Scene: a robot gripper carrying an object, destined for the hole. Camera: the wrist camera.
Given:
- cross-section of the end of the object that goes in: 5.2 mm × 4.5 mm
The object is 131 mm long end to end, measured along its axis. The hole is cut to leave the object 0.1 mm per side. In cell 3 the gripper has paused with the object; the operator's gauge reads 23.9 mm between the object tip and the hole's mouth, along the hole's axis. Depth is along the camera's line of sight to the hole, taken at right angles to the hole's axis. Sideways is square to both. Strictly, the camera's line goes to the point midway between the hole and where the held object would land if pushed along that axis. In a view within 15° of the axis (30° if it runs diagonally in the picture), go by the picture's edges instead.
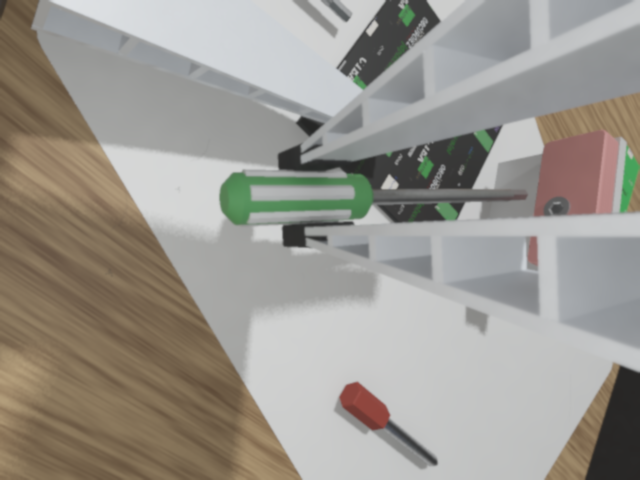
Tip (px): (522, 194)
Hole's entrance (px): (555, 208)
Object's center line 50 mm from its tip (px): (439, 195)
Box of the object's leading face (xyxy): [517, 189, 528, 200]
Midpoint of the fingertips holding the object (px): (296, 199)
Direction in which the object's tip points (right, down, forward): [0.86, -0.06, 0.51]
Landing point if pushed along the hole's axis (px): (552, 212)
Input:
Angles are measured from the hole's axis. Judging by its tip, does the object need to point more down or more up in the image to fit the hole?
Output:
down
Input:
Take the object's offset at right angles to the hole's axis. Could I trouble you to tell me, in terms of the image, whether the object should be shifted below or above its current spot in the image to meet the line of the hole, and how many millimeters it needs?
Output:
Above, 2.4 mm
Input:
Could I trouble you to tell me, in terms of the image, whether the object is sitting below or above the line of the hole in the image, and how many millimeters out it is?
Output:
Below, 2.4 mm
